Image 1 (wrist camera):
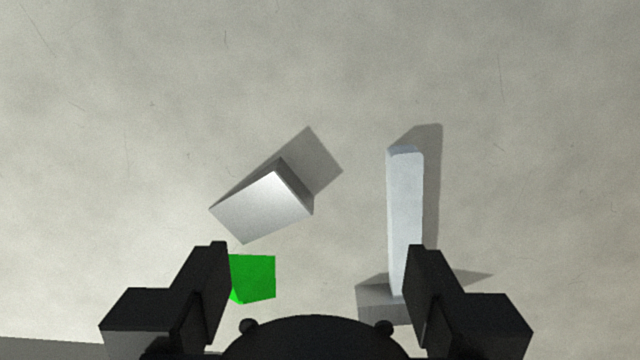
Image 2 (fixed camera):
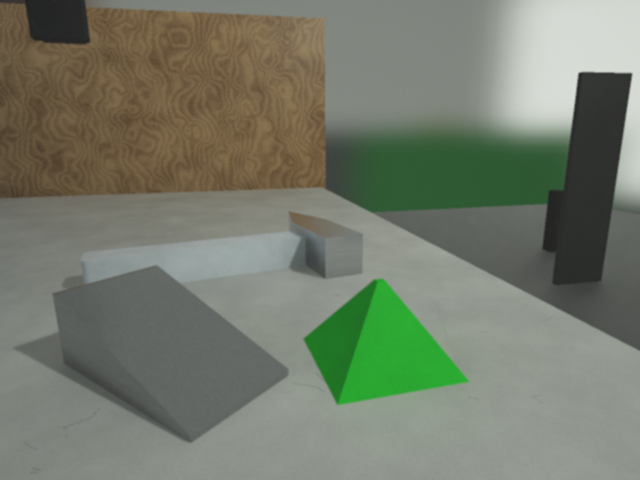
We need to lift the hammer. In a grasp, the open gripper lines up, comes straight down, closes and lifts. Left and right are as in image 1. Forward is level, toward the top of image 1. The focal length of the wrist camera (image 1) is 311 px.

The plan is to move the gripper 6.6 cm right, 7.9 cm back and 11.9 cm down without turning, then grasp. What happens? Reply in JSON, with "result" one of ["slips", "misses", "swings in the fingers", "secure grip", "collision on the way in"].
{"result": "misses"}
